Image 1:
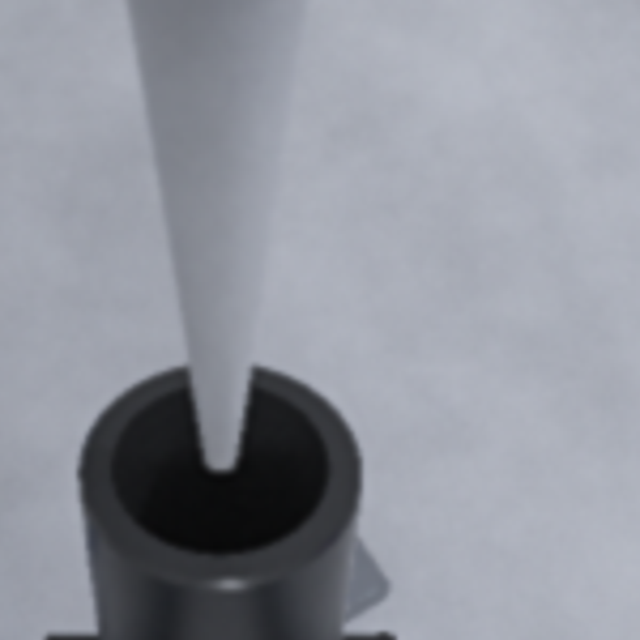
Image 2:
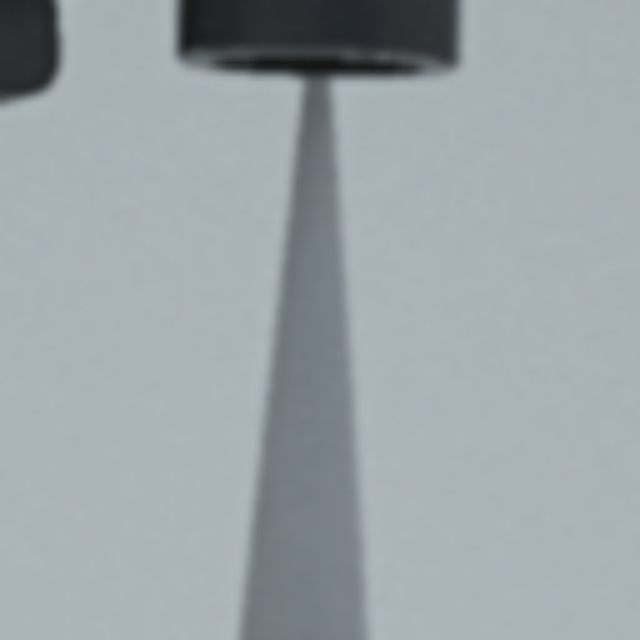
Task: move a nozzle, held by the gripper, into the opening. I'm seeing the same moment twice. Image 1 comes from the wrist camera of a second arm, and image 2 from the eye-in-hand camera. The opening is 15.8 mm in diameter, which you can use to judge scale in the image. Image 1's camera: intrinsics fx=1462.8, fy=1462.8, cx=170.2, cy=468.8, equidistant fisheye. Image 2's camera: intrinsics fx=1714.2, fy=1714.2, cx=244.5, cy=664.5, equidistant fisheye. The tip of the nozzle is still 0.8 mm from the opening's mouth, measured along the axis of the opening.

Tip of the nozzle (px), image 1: (220, 458)
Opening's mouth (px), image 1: (220, 465)
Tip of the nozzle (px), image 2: (317, 77)
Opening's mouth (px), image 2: (317, 66)
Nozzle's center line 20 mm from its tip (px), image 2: (311, 350)
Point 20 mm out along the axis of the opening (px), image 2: (311, 339)
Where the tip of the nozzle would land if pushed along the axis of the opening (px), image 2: (317, 66)
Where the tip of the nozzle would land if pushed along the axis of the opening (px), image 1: (220, 465)
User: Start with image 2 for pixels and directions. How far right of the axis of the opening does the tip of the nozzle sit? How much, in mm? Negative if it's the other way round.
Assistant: 0
